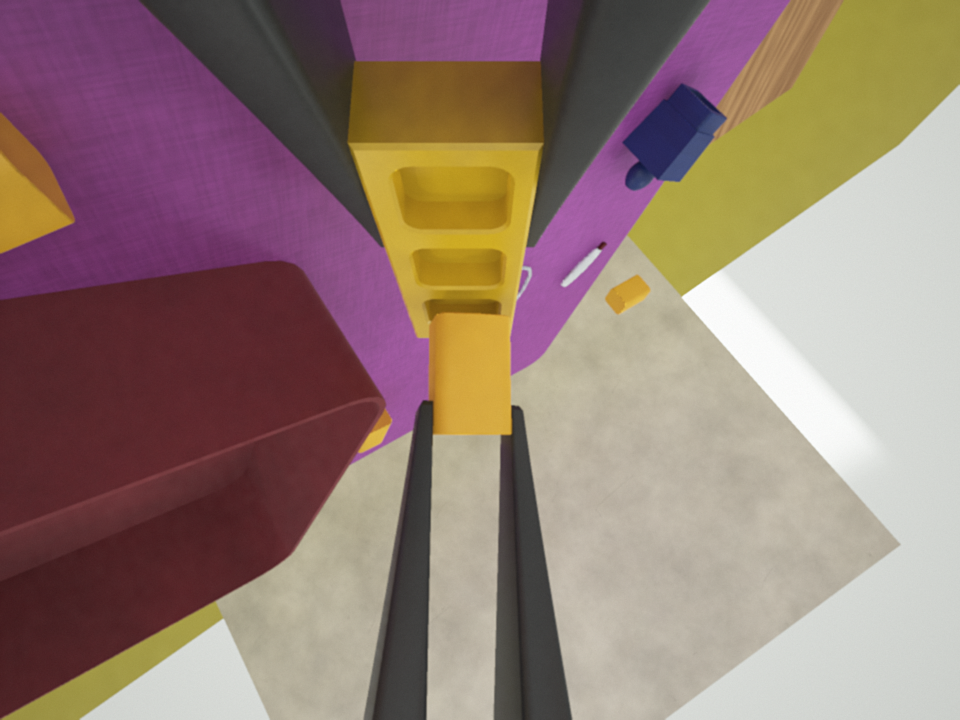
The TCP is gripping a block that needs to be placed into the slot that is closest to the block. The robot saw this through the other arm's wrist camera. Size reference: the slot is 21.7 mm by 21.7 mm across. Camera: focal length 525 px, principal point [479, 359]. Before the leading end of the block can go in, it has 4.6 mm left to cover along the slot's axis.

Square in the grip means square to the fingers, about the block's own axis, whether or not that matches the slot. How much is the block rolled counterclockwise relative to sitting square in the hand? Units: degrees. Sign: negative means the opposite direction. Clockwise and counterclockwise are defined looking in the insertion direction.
0
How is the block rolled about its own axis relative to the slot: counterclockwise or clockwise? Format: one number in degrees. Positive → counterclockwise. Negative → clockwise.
-13
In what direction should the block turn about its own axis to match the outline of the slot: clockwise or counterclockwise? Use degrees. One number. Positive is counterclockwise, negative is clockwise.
13
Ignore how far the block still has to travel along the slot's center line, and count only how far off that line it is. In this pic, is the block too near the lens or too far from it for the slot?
Too near
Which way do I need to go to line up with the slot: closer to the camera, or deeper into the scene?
Deeper into the scene.
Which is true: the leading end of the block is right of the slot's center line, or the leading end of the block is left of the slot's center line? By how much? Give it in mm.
Right, 1.7 mm
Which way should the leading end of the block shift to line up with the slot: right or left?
Left
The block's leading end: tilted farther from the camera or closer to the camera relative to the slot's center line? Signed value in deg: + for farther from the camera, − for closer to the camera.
-8
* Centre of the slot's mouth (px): [462, 313]
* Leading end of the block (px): [468, 321]
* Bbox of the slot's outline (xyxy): [422, 299, 499, 326]
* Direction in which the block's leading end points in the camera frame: [0.00, -0.99, 0.15]
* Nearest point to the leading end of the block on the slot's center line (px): [462, 328]
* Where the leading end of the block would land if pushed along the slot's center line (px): [468, 306]
